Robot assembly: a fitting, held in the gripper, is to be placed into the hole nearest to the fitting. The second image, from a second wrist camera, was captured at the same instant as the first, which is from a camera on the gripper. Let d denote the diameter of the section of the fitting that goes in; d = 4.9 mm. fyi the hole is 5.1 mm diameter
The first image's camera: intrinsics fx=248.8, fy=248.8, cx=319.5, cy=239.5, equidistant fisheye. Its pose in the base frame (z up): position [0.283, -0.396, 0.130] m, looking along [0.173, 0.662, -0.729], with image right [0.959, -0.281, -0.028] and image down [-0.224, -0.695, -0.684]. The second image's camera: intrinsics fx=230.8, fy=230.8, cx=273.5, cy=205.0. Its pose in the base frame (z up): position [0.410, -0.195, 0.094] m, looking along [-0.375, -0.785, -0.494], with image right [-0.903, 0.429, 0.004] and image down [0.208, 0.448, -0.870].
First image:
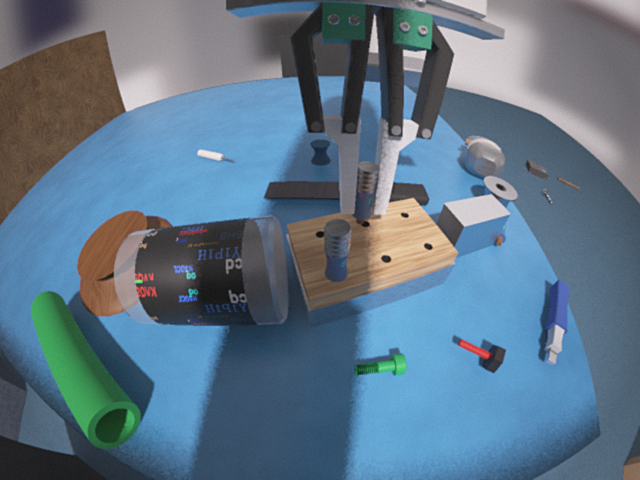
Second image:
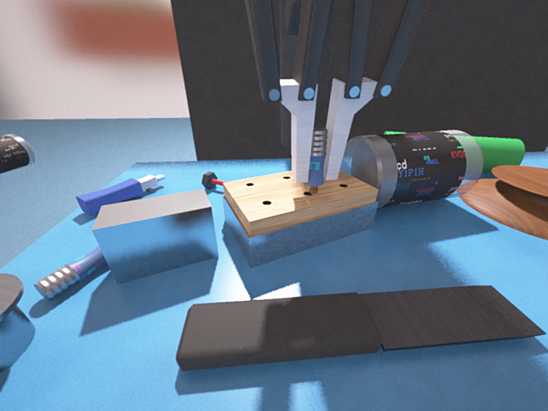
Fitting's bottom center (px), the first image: (360, 221)
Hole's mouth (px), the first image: (365, 224)
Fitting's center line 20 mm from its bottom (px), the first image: (364, 194)
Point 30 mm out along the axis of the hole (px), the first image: (370, 181)
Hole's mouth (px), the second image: (308, 193)
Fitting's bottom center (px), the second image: (313, 192)
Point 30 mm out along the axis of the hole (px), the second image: (312, 145)
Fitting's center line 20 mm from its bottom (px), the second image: (315, 160)
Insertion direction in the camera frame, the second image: [0.00, 0.87, 0.49]
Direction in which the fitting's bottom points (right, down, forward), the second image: [0.03, 0.87, 0.49]
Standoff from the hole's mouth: 1.0 mm
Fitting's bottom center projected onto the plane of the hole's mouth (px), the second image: (313, 193)
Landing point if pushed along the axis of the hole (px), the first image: (359, 223)
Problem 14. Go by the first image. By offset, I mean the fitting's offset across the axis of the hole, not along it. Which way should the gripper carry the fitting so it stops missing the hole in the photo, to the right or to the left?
It should carry it to the right.
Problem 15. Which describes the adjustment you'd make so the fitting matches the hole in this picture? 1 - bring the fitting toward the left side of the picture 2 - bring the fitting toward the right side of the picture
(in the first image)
2
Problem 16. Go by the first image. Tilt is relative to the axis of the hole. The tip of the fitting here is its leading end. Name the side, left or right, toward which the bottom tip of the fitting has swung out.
left
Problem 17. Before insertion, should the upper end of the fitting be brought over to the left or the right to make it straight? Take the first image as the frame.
left
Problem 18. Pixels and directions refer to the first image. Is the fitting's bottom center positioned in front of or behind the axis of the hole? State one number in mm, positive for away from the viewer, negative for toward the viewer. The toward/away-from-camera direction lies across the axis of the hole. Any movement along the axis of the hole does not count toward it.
+0.1
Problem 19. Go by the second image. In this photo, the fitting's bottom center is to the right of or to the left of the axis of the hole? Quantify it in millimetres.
3.3 mm right
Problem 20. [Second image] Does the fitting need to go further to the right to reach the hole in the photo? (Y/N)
N
